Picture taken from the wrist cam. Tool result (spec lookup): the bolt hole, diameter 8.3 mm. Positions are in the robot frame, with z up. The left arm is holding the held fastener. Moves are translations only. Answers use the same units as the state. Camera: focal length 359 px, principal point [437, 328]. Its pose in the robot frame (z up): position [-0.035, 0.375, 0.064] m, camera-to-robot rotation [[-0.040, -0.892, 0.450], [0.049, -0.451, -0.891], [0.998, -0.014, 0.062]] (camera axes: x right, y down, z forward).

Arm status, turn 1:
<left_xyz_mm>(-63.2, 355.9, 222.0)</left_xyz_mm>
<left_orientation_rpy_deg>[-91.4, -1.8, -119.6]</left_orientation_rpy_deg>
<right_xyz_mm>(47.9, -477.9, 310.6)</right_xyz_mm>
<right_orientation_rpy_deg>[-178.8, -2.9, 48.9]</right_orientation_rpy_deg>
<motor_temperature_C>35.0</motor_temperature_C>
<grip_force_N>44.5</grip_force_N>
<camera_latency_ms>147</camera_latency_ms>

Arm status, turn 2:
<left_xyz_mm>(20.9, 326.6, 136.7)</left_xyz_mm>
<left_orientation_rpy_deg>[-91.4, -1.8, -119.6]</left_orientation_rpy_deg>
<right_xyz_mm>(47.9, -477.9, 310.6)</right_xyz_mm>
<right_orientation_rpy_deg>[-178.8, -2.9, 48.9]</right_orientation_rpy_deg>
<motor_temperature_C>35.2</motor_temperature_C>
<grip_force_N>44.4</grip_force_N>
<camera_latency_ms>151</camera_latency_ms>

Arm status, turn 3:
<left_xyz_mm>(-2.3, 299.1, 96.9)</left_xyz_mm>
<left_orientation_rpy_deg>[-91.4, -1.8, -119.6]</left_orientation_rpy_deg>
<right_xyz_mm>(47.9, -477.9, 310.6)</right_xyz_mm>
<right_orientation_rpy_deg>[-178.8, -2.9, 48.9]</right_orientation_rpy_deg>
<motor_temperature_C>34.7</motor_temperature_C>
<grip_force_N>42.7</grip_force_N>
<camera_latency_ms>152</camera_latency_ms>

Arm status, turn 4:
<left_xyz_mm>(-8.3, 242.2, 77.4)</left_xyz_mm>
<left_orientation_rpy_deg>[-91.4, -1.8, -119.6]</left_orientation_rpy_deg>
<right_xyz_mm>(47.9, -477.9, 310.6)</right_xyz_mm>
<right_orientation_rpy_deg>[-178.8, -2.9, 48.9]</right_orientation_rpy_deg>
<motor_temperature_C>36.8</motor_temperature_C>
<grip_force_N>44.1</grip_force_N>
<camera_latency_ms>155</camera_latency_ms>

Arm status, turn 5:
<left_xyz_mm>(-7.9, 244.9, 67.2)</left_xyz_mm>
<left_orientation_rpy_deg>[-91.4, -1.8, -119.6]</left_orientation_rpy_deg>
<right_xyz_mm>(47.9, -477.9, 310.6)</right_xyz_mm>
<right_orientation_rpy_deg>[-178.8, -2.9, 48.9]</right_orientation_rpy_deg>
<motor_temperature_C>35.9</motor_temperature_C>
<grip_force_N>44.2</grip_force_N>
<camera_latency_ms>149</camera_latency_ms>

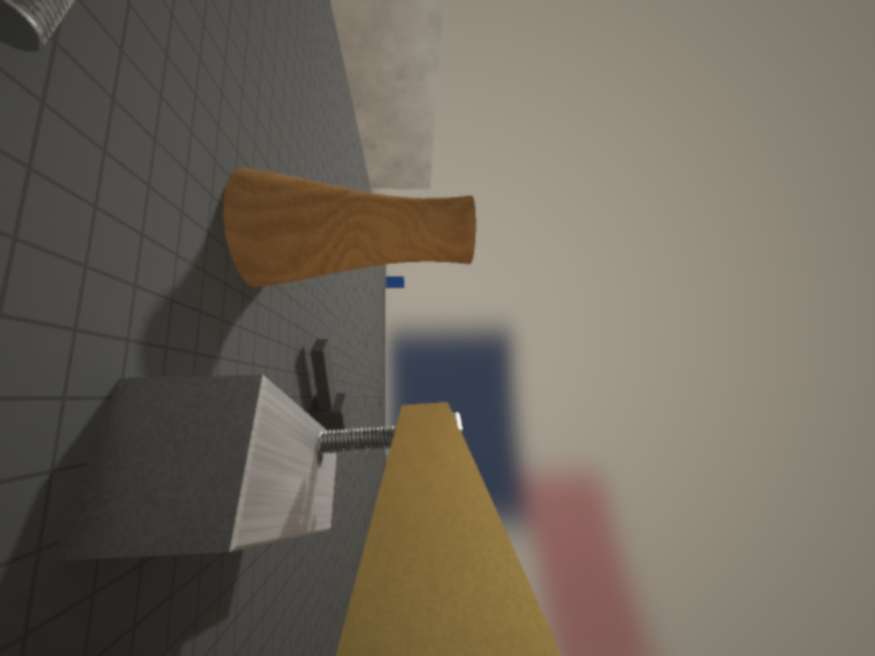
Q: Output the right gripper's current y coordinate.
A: -477.9
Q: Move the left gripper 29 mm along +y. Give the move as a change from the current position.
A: (0.0, 29.0, 0.0)
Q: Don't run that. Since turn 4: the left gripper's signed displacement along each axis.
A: (0.4, 2.7, -10.2)
